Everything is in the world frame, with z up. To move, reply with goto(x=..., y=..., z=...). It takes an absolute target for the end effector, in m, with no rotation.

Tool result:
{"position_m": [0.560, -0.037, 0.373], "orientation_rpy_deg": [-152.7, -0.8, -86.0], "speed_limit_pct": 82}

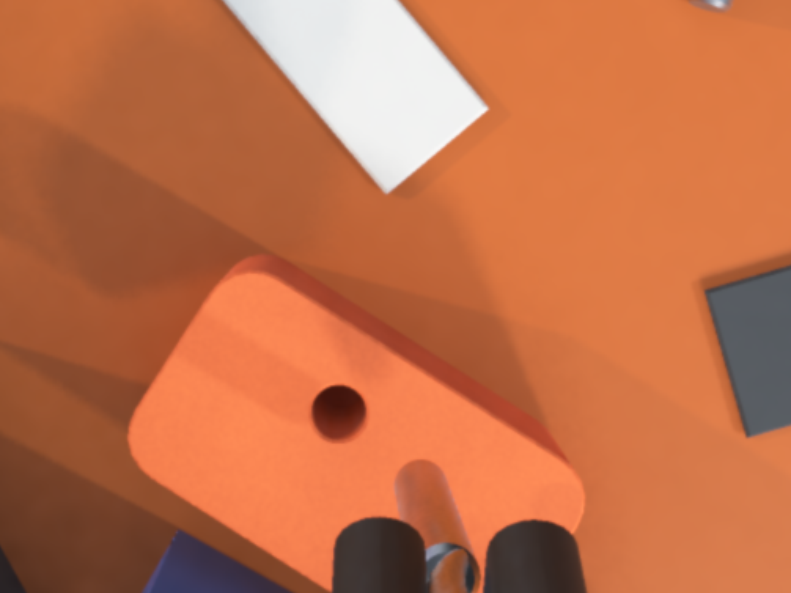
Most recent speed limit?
82%
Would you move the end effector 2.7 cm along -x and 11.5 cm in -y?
goto(x=0.533, y=-0.152, z=0.373)
